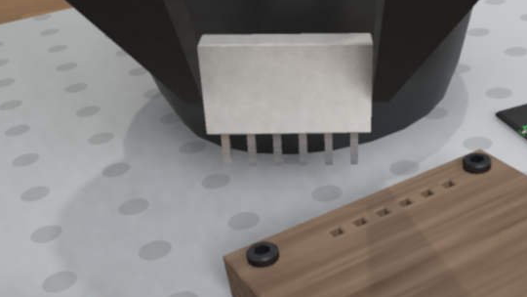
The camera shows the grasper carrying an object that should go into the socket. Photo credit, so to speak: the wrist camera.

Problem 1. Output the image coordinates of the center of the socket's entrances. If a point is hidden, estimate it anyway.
(393, 206)
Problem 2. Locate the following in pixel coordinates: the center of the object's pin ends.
(291, 163)
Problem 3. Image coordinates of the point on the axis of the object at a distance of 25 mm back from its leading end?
(285, 39)
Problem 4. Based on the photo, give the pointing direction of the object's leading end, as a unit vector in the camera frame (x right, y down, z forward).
[0.01, 0.82, 0.58]
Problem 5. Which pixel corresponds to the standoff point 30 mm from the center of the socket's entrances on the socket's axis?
(385, 51)
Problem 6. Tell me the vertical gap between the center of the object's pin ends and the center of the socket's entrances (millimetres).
3 mm
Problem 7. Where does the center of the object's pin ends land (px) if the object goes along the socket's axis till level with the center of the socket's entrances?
(292, 175)
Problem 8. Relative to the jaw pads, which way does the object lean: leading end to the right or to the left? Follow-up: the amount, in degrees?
0 degrees
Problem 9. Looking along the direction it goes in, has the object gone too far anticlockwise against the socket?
No
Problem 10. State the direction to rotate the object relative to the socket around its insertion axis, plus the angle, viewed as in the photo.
counterclockwise, 30°
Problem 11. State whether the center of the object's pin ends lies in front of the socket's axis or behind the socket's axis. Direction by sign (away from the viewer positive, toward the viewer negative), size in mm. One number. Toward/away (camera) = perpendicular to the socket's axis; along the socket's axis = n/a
+15
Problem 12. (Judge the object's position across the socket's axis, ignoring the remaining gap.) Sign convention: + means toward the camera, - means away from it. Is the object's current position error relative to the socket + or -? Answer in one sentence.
The error is -.
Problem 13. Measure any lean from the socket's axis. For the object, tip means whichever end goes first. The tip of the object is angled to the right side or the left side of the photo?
It is angled to the left side.
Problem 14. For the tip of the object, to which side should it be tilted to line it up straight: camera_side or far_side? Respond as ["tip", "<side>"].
["tip", "far_side"]
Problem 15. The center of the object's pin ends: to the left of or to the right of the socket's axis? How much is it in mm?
left, 19 mm
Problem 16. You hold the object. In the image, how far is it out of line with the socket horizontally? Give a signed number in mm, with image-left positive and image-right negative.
+19 mm
